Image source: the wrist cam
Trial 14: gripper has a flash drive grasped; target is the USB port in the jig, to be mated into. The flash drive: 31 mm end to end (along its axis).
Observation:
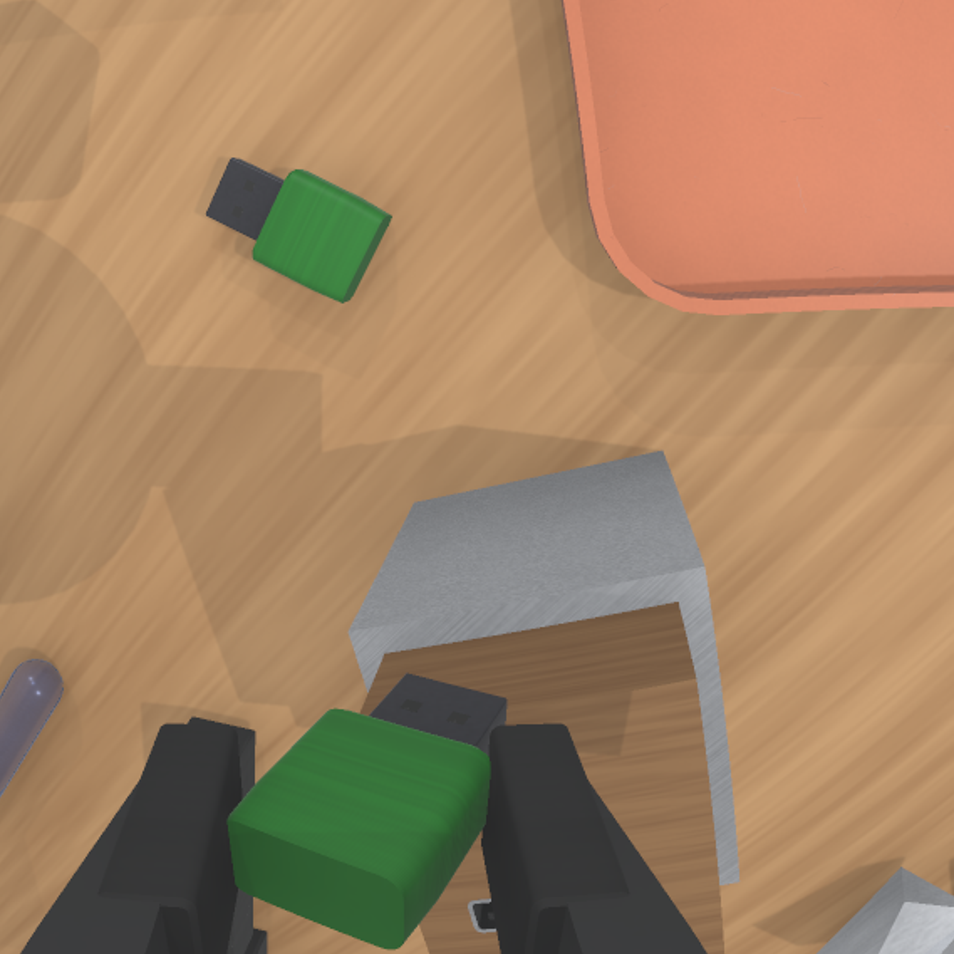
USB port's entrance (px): [521, 912]
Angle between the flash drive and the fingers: 28.8°
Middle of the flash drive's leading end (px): [455, 701]
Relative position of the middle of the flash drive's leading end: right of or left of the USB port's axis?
Left
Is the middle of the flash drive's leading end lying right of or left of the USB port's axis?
Left
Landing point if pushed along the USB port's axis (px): [460, 682]
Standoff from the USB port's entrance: 4.0 mm
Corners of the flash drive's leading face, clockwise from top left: [406, 671], [508, 697], [505, 730], [406, 704]
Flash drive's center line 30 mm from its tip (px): [315, 879]
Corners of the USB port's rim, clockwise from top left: [471, 903], [565, 894], [571, 920], [479, 929]
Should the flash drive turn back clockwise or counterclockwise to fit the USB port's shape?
counterclockwise
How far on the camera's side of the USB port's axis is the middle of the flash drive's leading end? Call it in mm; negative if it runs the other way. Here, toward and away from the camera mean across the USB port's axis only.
34.9
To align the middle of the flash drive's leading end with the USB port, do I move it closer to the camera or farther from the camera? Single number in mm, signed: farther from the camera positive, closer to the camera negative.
34.9
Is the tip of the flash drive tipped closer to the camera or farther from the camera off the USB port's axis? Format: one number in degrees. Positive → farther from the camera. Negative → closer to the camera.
-4.1
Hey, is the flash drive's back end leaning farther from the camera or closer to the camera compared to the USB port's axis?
Farther
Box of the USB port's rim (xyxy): [471, 894, 571, 929]
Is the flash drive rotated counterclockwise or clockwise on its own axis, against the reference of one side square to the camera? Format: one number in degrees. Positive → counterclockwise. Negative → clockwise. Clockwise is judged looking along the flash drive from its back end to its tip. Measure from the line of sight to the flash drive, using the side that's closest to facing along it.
28.2
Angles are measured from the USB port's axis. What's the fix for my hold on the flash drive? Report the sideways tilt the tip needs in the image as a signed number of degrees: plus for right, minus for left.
-15.6°
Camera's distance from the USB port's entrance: 12.4 cm
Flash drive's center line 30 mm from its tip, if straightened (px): [407, 888]
